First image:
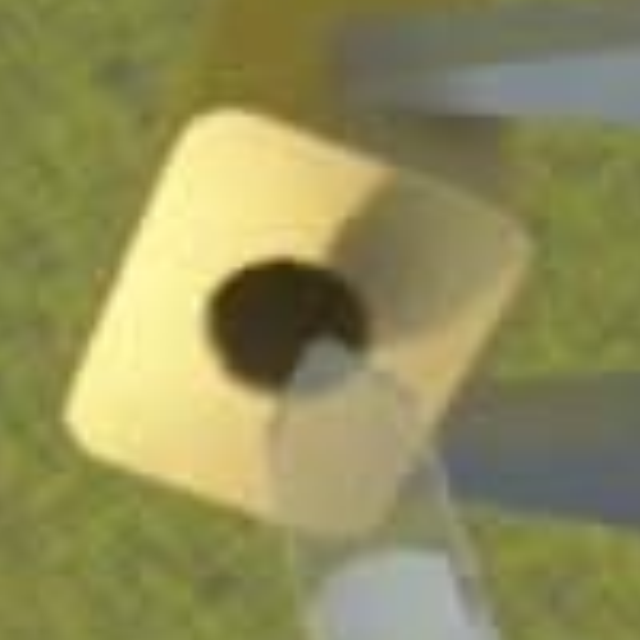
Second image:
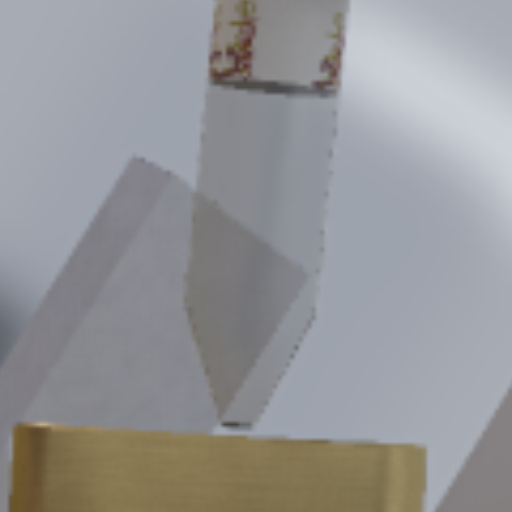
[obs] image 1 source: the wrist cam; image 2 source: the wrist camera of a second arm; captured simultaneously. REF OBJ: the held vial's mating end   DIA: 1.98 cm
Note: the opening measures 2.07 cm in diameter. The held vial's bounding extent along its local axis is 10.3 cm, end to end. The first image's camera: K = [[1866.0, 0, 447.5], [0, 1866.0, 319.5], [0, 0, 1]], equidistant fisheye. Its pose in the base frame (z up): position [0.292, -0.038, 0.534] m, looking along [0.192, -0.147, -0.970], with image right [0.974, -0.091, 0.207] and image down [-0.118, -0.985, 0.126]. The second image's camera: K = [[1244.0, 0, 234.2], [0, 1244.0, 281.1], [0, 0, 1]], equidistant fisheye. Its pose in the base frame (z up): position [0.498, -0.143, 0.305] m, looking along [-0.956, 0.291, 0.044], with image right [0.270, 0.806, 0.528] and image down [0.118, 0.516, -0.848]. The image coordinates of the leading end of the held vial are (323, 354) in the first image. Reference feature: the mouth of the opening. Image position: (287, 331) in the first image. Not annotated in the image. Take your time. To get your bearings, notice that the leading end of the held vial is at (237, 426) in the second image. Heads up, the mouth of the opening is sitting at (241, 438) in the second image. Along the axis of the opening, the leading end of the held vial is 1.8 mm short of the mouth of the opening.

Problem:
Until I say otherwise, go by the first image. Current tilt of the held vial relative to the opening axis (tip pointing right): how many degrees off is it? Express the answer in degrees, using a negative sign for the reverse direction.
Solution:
-12

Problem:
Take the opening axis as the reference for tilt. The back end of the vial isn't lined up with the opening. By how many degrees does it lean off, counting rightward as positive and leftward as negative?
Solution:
+12°

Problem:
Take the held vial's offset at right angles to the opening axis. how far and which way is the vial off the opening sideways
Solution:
5 mm right

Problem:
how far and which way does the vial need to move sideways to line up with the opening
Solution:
5 mm left

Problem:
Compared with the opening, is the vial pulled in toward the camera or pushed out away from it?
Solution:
Pushed out
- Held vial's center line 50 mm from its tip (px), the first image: (391, 613)
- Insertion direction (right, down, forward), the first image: [0.01, -0.56, 0.83]
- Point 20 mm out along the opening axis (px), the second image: (248, 310)
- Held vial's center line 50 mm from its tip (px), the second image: (272, 93)
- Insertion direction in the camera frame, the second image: [-0.06, 0.99, -0.14]
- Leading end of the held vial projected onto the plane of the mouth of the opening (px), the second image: (236, 438)
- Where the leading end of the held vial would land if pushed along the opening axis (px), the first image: (324, 346)

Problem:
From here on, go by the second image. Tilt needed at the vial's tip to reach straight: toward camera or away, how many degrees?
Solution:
Toward, 12°
